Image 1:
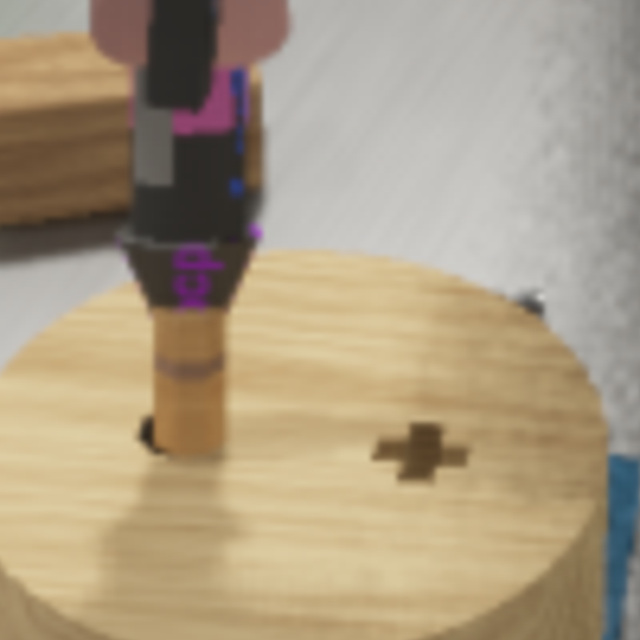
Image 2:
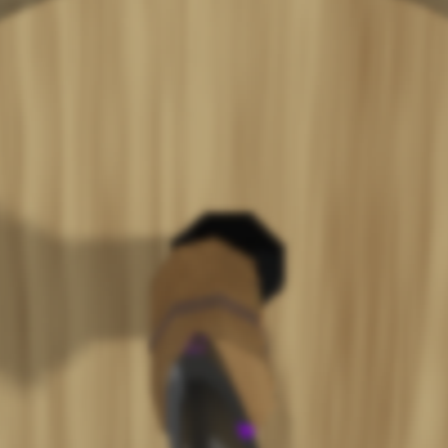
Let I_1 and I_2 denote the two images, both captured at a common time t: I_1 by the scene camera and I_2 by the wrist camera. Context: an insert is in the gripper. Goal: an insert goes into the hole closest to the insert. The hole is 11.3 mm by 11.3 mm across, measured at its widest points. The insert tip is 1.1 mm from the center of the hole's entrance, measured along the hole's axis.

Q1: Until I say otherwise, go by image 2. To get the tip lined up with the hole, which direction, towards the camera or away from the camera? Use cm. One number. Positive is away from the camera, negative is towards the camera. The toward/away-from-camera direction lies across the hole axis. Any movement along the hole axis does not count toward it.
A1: -0.3
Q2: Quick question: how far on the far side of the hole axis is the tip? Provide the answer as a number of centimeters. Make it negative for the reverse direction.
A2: 0.3
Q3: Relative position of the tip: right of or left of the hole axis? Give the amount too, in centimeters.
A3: left, 0.2 cm
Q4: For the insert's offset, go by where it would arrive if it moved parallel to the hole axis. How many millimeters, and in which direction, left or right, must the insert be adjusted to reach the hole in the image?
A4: 2 mm, right
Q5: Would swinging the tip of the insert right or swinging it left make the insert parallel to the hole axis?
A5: right
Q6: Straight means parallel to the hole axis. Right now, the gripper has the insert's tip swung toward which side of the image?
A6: Left
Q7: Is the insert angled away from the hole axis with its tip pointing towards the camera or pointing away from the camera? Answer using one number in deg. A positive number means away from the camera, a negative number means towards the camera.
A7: -1
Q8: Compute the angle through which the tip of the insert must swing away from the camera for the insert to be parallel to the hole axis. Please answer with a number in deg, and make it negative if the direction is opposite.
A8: 1
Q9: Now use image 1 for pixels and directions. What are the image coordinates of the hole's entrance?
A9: (178, 430)
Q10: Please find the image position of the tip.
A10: (189, 436)
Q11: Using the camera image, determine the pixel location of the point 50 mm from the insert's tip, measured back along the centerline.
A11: (189, 152)
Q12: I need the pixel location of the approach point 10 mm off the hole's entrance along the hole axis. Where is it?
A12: (175, 379)
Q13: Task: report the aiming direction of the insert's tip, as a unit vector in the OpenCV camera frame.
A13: [-0.05, 0.91, 0.41]
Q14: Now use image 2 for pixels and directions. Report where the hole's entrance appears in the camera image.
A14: (228, 264)
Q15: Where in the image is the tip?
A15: (205, 289)
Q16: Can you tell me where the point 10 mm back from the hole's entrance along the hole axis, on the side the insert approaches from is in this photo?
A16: (224, 302)
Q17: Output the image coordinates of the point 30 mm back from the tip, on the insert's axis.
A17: (214, 427)
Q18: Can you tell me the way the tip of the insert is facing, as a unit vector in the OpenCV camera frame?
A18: [-0.06, -0.34, 0.94]
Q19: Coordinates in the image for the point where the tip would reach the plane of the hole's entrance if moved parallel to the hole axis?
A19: (205, 284)
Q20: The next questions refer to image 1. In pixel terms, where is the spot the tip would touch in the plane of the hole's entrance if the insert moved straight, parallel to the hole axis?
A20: (190, 441)
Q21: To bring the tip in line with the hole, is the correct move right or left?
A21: left
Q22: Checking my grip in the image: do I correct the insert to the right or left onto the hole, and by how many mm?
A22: Left, 2 mm
